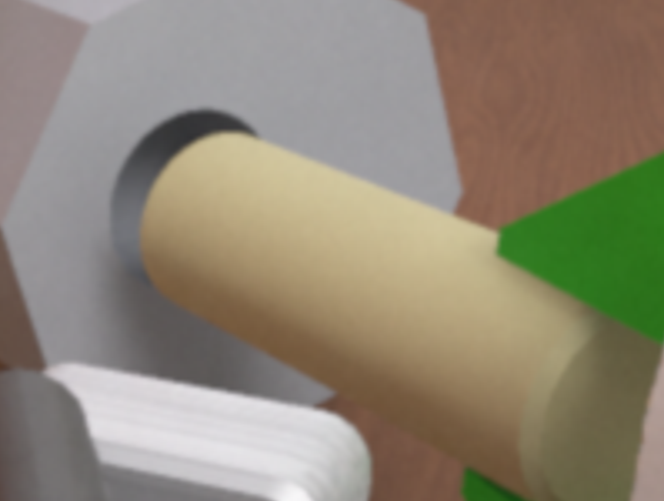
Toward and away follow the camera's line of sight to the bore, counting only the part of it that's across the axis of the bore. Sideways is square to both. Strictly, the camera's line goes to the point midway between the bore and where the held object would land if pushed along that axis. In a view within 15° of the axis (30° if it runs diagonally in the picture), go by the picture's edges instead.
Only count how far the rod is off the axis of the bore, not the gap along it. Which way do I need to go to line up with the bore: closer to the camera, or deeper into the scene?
Deeper into the scene.
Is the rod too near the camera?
Yes
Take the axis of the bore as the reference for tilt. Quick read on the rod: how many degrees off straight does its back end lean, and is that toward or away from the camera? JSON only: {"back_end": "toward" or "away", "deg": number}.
{"back_end": "away", "deg": 2}
